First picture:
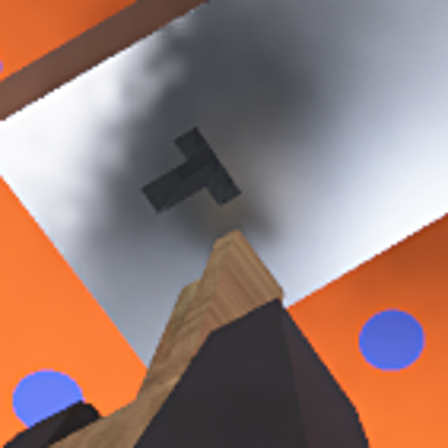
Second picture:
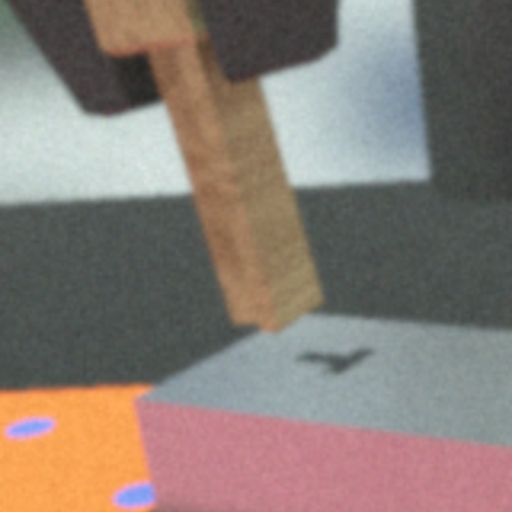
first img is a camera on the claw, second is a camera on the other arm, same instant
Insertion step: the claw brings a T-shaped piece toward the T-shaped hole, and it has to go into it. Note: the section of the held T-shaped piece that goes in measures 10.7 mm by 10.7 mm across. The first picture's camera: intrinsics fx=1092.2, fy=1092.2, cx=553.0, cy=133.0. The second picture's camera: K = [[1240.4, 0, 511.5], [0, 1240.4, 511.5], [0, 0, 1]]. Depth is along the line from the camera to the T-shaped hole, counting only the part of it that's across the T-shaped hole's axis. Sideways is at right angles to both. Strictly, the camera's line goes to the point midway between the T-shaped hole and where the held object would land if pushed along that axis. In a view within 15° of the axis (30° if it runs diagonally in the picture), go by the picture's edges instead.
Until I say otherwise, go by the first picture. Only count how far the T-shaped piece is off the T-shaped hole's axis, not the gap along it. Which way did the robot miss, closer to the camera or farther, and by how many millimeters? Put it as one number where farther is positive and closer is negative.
+6 mm
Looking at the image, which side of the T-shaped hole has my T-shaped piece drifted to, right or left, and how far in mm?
Right, 11 mm
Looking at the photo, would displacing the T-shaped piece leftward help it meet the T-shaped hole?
Yes
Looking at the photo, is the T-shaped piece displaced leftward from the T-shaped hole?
No
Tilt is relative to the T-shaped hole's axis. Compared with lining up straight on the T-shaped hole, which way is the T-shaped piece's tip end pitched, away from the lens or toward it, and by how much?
Toward the lens, 7°
